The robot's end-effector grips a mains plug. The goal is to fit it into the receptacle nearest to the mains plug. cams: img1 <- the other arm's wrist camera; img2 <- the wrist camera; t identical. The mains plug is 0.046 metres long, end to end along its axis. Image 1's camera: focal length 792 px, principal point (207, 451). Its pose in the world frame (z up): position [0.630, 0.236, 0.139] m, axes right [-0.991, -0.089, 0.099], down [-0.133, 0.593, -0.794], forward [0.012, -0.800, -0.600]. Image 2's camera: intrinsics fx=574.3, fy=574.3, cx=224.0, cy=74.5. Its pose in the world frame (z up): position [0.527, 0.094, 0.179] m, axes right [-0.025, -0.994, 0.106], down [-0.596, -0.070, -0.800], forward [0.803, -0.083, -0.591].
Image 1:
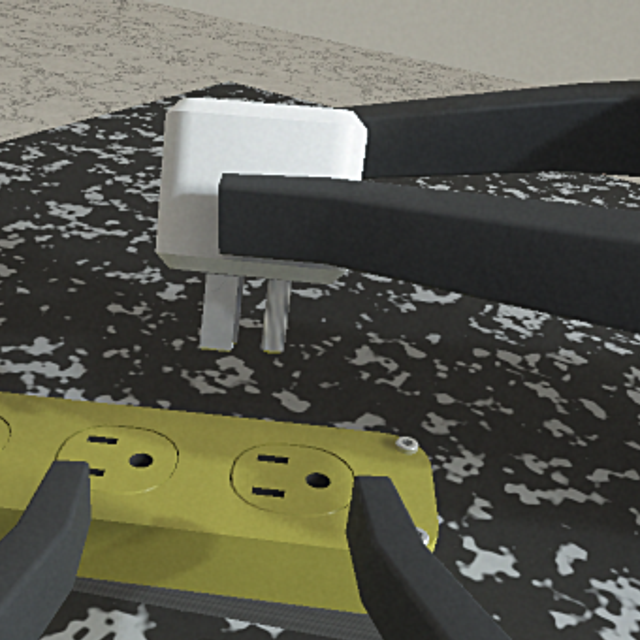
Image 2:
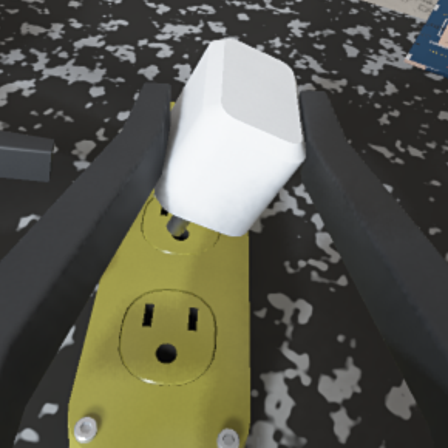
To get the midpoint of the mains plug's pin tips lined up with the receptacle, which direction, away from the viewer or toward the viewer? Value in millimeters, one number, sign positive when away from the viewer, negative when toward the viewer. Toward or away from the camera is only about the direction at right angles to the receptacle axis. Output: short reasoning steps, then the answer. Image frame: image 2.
Image 2: tip at (176, 212), receptacle at (168, 333)
Image 1: tip at (243, 348), receptacle at (292, 477)
Let g be the gap along the axis, d the offset away from image 2's camera, and s the offset to the right in image 2
s ≈ -0.9 mm
In image 2 it looks 29.2 mm out along the axis: 0.55 g + 0.84 d = 29.2
In image 1 it looks 25.3 mm out along the axis: 0.79 g - 0.02 d + 0.61 s = 25.3
Solving: g = 33.1 mm, d = 13.1 mm
So: -13.1
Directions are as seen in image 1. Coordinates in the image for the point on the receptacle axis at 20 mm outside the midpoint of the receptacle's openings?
(301, 405)
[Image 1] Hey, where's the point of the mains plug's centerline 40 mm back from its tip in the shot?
(265, 143)
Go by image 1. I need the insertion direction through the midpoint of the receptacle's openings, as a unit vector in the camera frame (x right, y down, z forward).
[-0.03, 0.80, 0.59]
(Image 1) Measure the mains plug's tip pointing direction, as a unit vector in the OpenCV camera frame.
[-0.09, 0.96, 0.27]
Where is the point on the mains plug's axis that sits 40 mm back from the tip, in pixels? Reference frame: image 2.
(248, 104)
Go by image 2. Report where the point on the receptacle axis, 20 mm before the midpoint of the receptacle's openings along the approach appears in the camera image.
(173, 286)
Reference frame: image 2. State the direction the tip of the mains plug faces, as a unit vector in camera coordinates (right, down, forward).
[-0.46, 0.74, 0.49]
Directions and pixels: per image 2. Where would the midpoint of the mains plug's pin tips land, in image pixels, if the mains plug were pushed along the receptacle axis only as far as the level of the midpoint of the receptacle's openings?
(169, 292)
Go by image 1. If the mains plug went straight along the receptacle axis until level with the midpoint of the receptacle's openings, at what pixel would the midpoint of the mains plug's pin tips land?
(235, 474)
